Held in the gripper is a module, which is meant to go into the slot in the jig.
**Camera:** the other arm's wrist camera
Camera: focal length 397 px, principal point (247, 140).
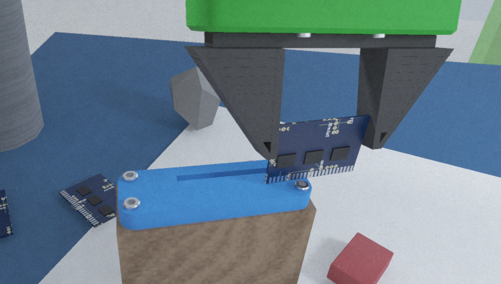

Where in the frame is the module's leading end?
(310, 176)
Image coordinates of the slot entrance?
(228, 173)
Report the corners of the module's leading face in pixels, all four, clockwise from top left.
(265, 181), (350, 169), (351, 171), (266, 184)
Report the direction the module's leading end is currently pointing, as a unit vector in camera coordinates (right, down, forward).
[-0.09, 0.80, 0.60]
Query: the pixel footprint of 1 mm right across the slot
2.1
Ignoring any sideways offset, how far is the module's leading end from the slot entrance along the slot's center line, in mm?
0.8 mm
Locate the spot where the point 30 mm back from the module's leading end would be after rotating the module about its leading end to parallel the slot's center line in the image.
(322, 124)
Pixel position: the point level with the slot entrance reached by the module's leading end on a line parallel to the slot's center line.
(309, 177)
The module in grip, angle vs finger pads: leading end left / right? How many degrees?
Right, 2°
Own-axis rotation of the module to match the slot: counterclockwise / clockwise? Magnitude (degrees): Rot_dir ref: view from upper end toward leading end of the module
Clockwise, 2°
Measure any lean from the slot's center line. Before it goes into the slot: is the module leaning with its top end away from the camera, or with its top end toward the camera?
toward
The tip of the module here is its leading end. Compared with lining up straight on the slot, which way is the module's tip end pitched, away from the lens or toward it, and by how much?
Away from the lens, 4°
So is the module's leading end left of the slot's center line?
No
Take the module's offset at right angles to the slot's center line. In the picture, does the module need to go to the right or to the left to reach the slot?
It needs to go to the left.
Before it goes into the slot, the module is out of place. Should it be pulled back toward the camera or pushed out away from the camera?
Pulled back
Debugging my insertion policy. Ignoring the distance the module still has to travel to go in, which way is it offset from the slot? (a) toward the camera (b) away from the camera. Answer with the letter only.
b
